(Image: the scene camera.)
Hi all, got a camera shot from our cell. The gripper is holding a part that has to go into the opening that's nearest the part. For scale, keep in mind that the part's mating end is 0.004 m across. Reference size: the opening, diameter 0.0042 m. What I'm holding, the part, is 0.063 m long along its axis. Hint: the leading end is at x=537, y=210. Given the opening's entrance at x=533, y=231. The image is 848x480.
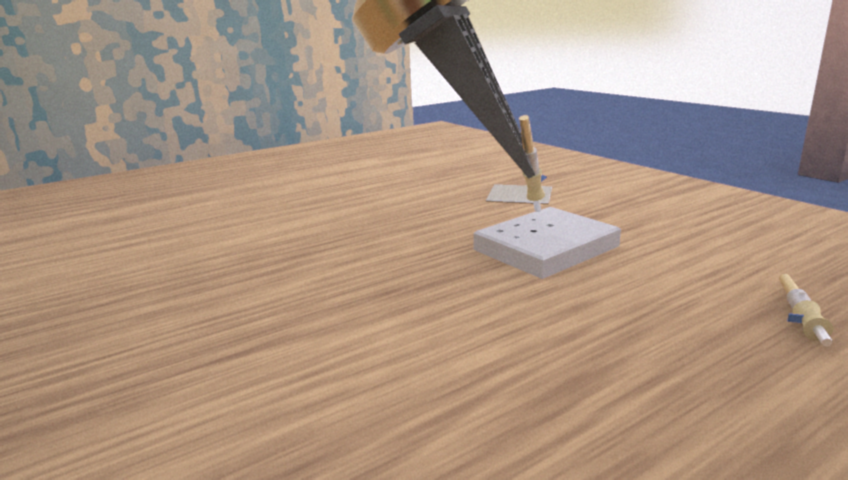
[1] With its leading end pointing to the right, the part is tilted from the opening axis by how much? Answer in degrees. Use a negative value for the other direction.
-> 8
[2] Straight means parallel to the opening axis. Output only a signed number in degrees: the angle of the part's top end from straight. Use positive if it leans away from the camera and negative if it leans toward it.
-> -18
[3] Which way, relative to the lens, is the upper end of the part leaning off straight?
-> Toward the lens
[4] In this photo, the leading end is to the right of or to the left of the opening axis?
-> right
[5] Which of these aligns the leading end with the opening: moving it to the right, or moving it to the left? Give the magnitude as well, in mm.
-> left, 2 mm
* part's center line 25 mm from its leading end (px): x=532, y=176
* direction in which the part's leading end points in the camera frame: [0.24, 0.77, 0.59]
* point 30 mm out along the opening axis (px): x=535, y=184
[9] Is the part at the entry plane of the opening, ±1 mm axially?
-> no
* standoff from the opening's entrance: 14 mm
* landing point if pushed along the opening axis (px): x=537, y=231
